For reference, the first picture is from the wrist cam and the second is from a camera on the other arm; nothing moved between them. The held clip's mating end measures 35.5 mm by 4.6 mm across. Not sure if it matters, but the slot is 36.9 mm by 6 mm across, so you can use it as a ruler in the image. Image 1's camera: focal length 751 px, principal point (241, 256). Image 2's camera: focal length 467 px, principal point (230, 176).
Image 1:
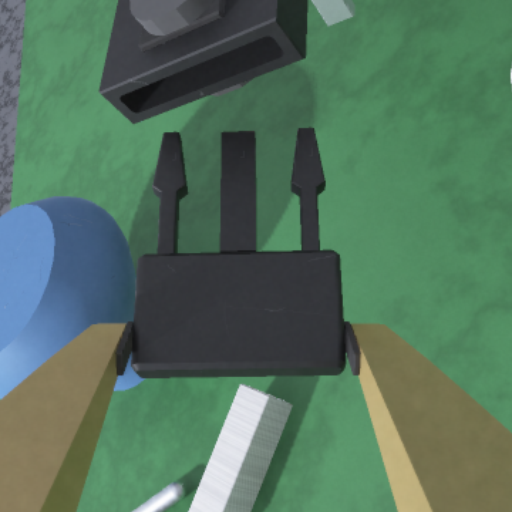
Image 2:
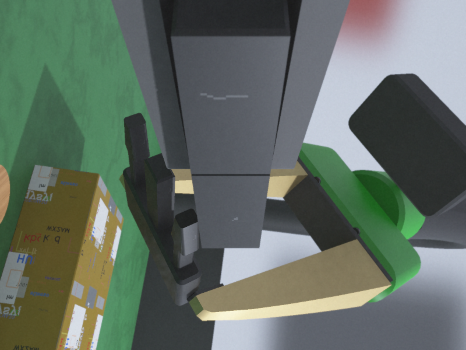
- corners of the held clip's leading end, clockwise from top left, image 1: (162, 132), (314, 127), (313, 139), (165, 144)

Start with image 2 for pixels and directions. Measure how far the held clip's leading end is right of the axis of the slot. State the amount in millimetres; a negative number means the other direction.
-16.1

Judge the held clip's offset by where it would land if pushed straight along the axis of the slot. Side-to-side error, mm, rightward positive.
-16.1 mm
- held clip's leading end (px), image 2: (159, 166)
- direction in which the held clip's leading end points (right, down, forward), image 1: [0.00, -0.91, 0.41]
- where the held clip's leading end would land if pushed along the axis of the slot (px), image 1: (239, 125)
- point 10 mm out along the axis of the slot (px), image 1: (192, 116)
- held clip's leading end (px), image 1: (238, 135)
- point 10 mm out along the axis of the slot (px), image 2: (230, 181)
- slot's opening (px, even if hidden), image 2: (230, 159)
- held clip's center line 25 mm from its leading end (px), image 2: (160, 213)

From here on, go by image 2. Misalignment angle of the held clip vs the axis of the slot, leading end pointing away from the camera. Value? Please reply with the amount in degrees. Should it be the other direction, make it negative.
-1
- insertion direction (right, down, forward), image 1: [0.07, -0.86, 0.50]

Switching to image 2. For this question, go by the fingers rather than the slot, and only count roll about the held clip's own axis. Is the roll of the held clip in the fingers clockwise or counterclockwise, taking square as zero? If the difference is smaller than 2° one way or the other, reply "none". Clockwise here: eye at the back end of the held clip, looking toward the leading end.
counterclockwise

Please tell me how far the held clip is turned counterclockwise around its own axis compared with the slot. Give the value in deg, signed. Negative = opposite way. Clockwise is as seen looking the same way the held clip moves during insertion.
-29
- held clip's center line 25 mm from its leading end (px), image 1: (238, 242)
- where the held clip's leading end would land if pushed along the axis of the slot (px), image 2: (157, 160)
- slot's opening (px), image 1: (197, 77)

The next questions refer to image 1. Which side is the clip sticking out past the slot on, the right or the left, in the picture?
right
